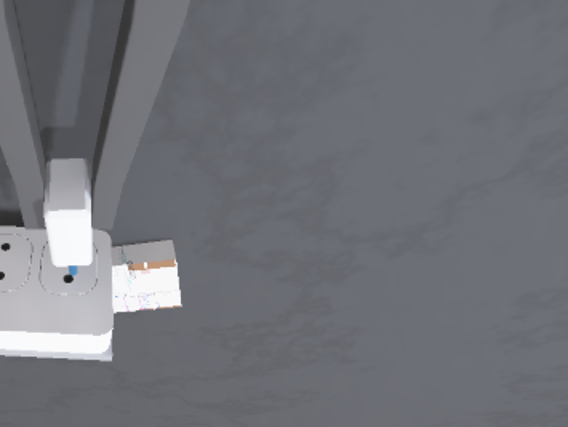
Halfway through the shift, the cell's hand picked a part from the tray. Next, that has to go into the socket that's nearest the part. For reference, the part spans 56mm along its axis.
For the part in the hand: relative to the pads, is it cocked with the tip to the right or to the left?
right

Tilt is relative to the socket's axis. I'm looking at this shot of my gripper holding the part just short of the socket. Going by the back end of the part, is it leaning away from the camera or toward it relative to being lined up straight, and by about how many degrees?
Toward the camera, 4°

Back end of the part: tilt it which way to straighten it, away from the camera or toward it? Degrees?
Away from the camera, 4°

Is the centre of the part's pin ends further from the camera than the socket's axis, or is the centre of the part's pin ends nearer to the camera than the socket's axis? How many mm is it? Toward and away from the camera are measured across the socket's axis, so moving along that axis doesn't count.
0.2 mm nearer

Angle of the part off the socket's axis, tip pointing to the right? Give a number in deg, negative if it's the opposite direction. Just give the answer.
3

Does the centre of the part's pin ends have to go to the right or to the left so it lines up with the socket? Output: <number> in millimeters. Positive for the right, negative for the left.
-2.1

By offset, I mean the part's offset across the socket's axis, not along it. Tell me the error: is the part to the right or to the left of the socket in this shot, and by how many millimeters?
To the right, 2.1 millimeters
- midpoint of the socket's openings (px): [69, 263]
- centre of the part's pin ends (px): [73, 256]
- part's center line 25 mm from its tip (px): [70, 228]
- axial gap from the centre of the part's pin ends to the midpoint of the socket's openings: 6.9 mm
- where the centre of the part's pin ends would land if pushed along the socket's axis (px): [73, 263]
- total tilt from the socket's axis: 5 deg
